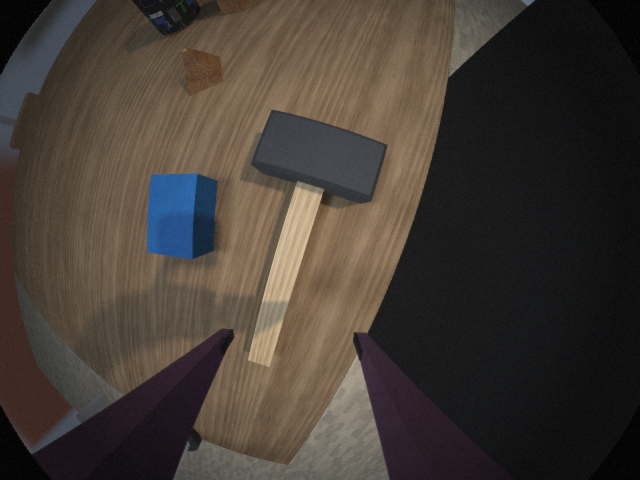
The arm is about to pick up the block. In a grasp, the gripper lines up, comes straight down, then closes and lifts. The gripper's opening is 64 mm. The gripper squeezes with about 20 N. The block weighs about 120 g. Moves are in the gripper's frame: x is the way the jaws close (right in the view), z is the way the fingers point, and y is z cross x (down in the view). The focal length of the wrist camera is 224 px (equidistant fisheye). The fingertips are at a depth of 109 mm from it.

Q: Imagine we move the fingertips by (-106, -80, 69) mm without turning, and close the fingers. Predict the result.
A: It's held firmly, and lifts cleanly.

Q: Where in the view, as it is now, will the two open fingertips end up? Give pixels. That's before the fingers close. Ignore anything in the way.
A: (152, 198) and (209, 194)

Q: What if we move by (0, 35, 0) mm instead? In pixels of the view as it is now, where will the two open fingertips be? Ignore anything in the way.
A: (242, 380) and (348, 384)

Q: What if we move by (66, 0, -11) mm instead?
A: (360, 347) and (466, 332)
